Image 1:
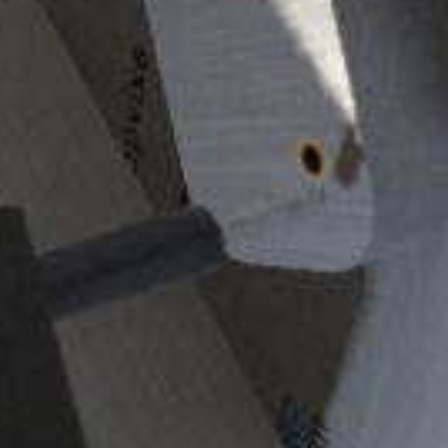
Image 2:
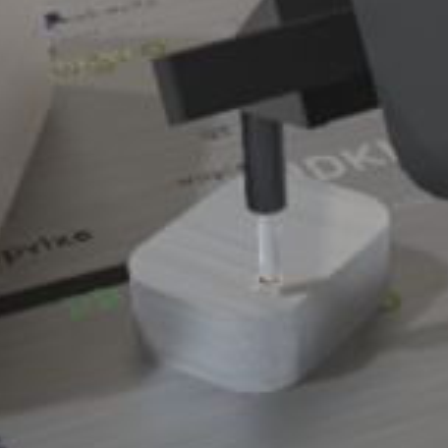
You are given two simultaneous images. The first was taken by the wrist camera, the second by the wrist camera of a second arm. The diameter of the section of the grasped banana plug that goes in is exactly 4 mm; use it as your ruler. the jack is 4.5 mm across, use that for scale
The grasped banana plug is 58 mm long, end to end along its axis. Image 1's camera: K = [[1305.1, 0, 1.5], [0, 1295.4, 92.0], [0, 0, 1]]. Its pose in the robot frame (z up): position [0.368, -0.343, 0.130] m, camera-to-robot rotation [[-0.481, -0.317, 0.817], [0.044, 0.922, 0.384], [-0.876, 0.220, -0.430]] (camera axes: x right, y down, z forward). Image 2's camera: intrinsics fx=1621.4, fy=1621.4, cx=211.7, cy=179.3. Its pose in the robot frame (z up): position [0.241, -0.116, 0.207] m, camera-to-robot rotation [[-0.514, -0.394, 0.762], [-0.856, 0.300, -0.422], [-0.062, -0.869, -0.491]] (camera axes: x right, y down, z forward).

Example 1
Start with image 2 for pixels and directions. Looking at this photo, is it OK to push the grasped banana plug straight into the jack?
Not yet. Shift the grasped banana plug 6 mm to the far side. Then slide it straight in.
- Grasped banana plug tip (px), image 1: (315, 200)
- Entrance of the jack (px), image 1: (312, 159)
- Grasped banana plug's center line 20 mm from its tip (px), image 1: (191, 241)
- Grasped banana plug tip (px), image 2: (270, 278)
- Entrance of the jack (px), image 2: (269, 278)
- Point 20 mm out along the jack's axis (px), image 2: (264, 197)
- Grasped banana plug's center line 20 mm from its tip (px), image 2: (266, 195)
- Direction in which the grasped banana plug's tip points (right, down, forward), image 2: [0.06, 0.87, 0.49]
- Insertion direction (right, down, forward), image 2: [0.06, 0.87, 0.49]
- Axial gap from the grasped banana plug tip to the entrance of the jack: 4 mm
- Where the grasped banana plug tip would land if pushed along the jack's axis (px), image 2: (271, 294)
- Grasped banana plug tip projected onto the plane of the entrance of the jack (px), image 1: (338, 193)
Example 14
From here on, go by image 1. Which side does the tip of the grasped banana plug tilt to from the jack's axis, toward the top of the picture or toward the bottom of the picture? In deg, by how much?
0.0 degrees
